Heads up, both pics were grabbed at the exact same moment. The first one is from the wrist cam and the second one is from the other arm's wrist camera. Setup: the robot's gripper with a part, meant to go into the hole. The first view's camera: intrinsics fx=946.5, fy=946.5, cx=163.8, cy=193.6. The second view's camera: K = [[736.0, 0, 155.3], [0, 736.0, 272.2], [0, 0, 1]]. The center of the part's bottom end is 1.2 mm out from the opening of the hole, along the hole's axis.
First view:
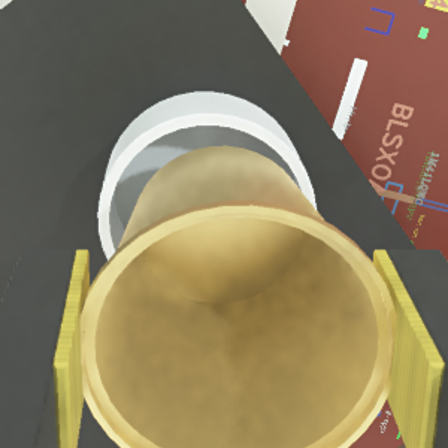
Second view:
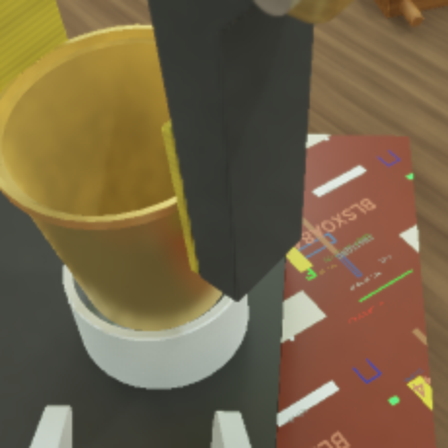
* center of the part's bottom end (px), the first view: (219, 228)
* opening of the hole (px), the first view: (207, 220)
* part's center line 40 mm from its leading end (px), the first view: (235, 341)
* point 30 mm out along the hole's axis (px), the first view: (214, 285)
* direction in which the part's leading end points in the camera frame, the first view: [0.00, -0.36, 0.93]
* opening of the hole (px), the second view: (153, 261)
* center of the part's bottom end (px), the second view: (157, 266)
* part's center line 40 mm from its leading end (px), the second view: (119, 130)
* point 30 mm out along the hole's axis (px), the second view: (134, 159)
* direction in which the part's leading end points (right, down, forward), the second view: [0.16, 0.56, 0.82]
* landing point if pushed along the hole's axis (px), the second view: (157, 269)
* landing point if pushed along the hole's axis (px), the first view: (219, 226)
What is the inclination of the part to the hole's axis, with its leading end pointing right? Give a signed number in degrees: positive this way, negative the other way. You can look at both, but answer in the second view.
3
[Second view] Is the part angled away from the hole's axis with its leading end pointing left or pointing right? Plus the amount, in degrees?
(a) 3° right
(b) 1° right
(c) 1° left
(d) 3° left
a
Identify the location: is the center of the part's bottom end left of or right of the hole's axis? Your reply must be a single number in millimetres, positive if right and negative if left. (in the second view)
1
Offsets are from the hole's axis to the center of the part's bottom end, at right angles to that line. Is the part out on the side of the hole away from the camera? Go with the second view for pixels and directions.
No
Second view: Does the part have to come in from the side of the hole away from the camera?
No
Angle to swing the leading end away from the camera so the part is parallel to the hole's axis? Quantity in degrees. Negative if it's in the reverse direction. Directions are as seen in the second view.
-3
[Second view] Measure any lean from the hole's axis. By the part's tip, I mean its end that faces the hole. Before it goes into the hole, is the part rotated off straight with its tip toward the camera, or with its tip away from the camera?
It's rotated with its tip away from the camera.
